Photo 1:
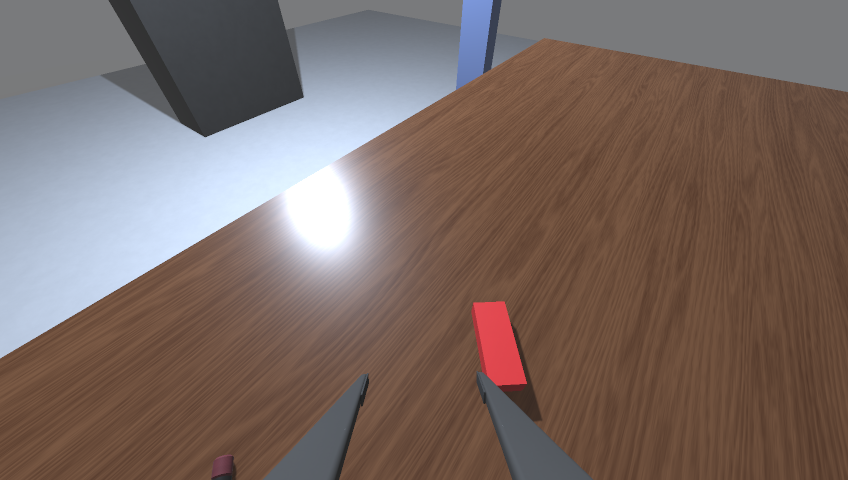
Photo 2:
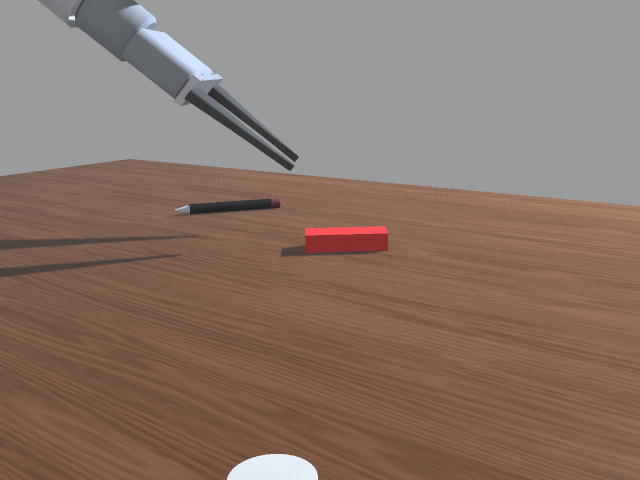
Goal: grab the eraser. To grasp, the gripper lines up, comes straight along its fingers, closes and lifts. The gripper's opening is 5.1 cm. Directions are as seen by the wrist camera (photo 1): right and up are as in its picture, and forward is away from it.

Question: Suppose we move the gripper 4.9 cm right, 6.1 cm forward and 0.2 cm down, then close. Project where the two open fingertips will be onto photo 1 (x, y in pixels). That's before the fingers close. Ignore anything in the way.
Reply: [457, 341] and [533, 339]

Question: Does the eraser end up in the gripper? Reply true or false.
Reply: true

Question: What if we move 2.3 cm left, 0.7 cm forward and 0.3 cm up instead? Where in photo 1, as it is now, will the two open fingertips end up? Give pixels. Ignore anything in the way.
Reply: [325, 364] and [427, 363]

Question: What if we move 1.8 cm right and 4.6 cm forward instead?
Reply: [410, 345] and [492, 343]

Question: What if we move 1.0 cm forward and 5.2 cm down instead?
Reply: [372, 473] and [473, 471]

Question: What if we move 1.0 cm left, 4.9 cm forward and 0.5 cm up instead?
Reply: [366, 334] and [447, 333]

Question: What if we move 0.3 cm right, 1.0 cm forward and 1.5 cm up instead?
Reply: [378, 340] and [479, 338]

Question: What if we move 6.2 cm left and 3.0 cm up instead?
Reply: [237, 314] and [345, 312]

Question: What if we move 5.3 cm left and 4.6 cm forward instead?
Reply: [296, 344] and [378, 343]
